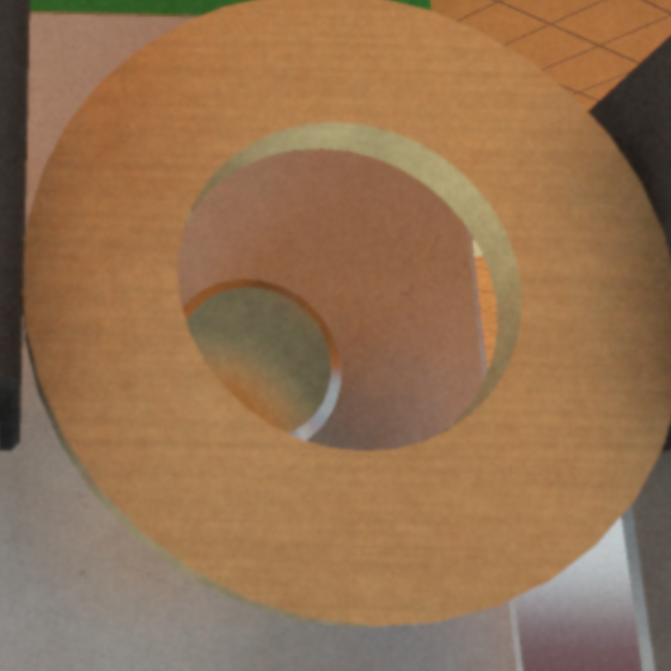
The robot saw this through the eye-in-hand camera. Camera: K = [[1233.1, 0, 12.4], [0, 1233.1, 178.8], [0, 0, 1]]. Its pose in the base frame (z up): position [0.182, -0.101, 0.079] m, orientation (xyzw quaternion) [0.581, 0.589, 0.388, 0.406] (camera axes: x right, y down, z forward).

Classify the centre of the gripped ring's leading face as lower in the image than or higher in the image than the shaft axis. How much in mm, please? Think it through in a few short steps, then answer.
Leading end at (332,297), shaft at (253,361)
Gap along the axis ≈ 27.2 mm
Pushed straight on, it lands at (254,390)
Its miss has a component of 28.5 px toward the bottom of the picture
Scale that way ≈ 11.97 px/mm
Offset = 28.5 / 11.97 = 2.4 mm
=> Lower, 2.4 mm
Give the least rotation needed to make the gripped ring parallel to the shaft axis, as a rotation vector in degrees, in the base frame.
[0, 0, 0]
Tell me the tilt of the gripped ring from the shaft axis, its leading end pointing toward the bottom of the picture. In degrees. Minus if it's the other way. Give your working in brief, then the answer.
Leading end at (332,297)
10 mm back along its center line: (375,246)
If it were straight, that would be at (376,246)
The difference has a component of 0.1 px toward the top of the picture
At about 17.58 px/mm, that's 0.1 / 17.58 = 0.0 mm
Its tail end leans asin(0.0 / 10) = 0° that way
=> 0
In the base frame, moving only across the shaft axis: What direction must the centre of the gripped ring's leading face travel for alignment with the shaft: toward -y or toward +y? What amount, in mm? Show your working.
Move to the right ≈ 0.1 mm, along [0.00, 1.00, -0.03]
Move toward the bottom of the picture ≈ -2.4 mm, along [0.00, 0.03, 1.00]
y: 0.1 × 1.0 + -2.4 × 0.03 = 0.0 mm
=> 0.0 mm
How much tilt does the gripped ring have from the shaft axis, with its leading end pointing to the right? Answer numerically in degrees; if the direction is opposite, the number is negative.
0
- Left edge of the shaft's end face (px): (176,361)
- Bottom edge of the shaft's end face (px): (259,439)
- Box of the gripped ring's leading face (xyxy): [24, 25, 648, 625]
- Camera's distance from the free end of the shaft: 10.5 cm
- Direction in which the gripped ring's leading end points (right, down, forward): [0.00, 0.37, 0.93]
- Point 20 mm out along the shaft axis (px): (305,293)
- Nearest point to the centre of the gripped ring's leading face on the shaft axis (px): (330,261)
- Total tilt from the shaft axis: 0°
